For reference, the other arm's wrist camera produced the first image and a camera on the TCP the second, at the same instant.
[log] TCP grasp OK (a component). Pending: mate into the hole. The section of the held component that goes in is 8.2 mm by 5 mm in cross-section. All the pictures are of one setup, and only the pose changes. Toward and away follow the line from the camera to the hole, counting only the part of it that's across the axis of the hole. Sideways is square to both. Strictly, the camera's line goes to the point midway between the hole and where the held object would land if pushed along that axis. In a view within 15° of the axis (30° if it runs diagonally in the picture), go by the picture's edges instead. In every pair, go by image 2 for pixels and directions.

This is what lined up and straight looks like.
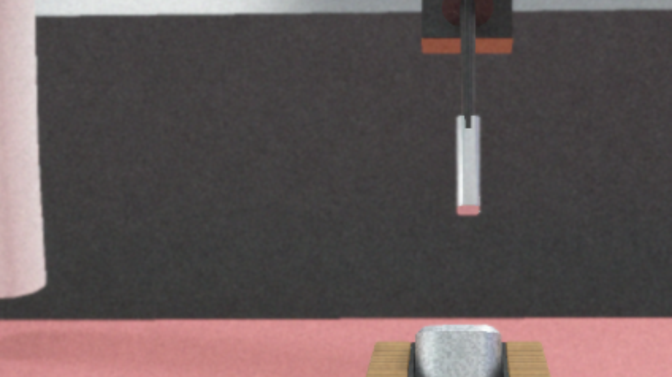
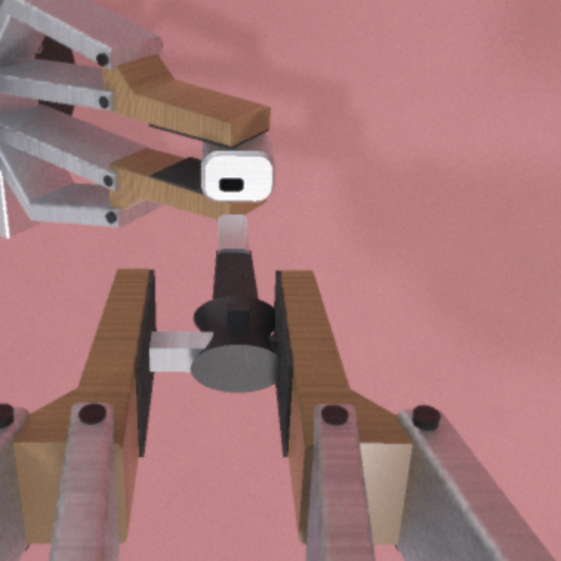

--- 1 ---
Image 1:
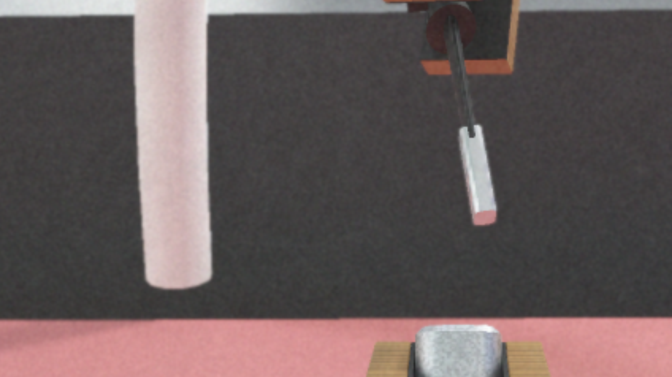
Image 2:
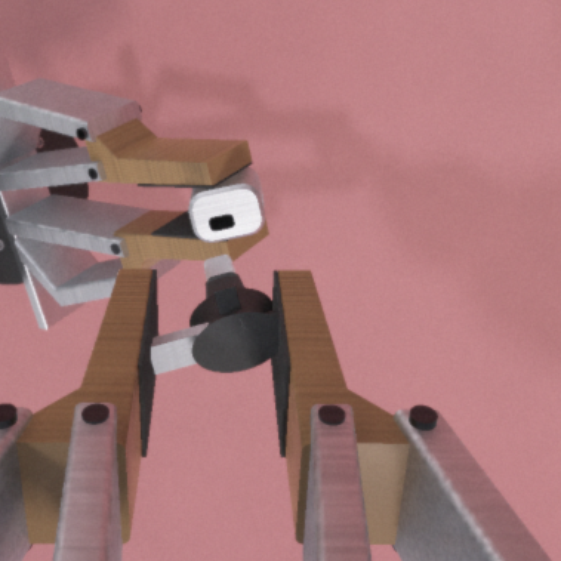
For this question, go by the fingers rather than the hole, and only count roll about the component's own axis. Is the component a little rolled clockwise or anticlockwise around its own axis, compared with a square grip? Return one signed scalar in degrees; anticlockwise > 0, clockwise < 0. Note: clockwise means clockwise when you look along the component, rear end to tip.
15
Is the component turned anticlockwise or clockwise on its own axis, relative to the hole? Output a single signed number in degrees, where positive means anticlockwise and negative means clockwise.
1
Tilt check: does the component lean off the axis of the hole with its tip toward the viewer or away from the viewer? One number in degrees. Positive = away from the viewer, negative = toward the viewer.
11
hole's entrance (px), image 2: (221, 222)
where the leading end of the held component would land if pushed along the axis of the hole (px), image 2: (220, 233)

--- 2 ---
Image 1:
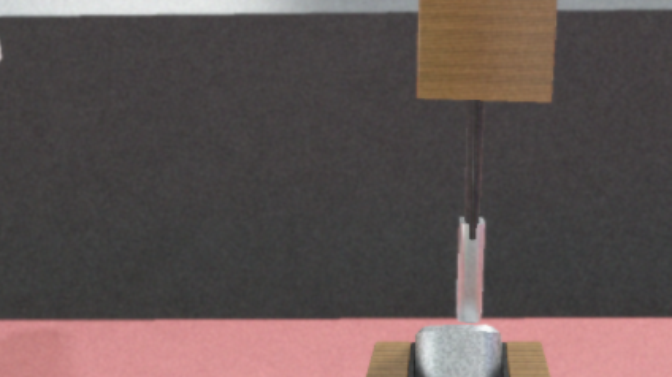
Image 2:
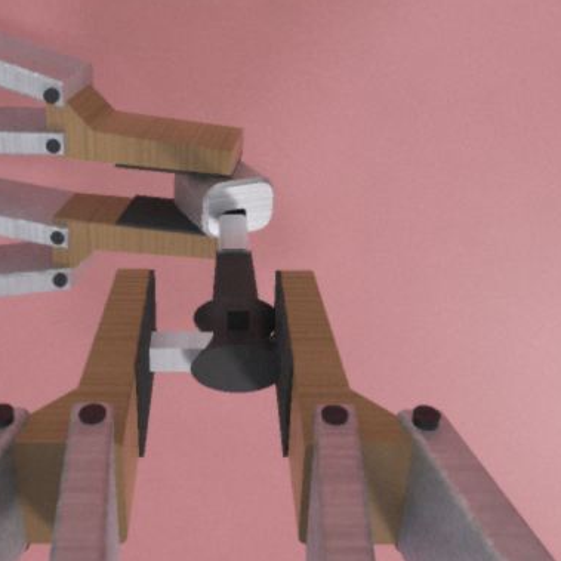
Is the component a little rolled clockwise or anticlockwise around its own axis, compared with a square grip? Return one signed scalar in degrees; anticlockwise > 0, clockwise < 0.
0
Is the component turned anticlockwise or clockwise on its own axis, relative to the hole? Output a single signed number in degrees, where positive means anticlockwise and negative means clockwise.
2
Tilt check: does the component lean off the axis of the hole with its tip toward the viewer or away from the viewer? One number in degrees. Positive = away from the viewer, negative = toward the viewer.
19
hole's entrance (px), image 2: (234, 217)
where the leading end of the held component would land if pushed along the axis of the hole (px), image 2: (228, 218)
